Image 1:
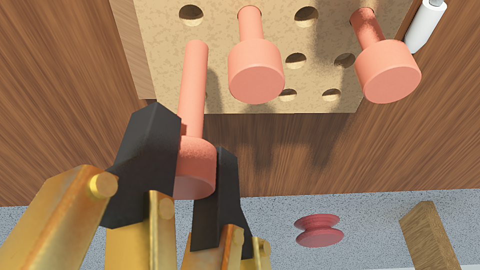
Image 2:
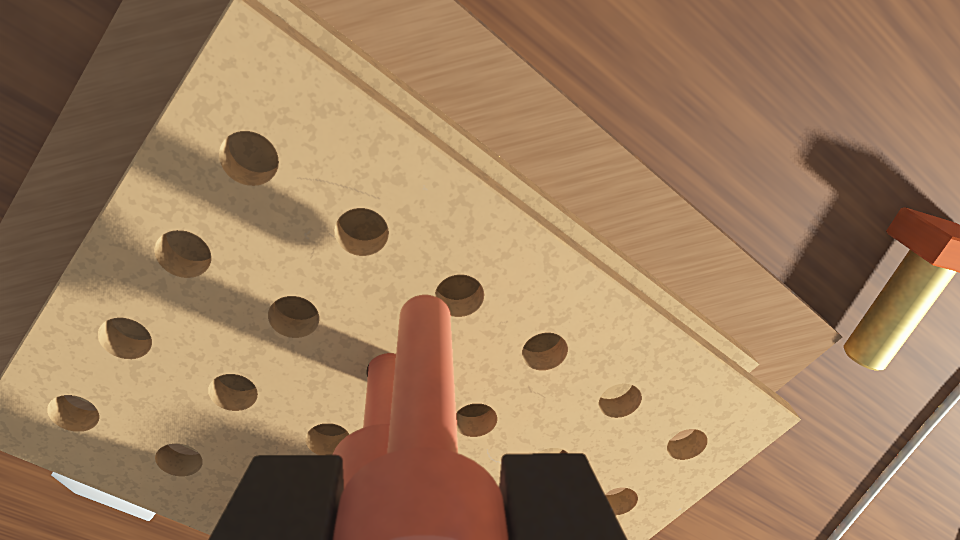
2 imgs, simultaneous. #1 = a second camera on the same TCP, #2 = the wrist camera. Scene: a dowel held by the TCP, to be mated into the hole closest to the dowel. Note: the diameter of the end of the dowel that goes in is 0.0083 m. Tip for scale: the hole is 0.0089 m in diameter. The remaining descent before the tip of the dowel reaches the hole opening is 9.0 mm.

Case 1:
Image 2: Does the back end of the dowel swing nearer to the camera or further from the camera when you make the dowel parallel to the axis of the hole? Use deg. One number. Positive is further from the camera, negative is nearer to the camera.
4
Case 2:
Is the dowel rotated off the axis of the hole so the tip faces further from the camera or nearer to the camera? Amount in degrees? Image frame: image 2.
further, 4°
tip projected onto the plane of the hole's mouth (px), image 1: x=198, y=30
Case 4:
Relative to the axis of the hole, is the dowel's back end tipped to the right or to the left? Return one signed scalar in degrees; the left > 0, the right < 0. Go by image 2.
1
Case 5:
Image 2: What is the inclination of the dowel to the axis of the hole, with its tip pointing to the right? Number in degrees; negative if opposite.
1
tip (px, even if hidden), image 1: x=197, y=46
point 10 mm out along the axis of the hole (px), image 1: x=190, y=33
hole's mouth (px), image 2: x=459, y=296
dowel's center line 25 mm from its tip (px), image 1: x=191, y=101
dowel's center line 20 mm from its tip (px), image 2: x=423, y=383
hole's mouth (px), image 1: x=191, y=15
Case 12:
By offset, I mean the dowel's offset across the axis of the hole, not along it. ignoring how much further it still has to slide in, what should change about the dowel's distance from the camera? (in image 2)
make it farther
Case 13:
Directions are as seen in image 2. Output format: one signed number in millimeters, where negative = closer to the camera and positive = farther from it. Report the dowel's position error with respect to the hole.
-2.7
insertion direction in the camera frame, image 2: [-0.09, -0.49, 0.87]
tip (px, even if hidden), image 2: x=425, y=313
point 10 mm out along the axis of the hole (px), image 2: x=463, y=327
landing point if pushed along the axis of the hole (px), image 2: x=424, y=285
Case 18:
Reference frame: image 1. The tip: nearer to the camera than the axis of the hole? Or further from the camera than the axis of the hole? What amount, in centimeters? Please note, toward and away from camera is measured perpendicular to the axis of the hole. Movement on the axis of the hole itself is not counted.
further, 0.61 cm
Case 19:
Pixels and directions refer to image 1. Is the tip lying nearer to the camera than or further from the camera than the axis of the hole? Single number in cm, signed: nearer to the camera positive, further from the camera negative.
-0.61
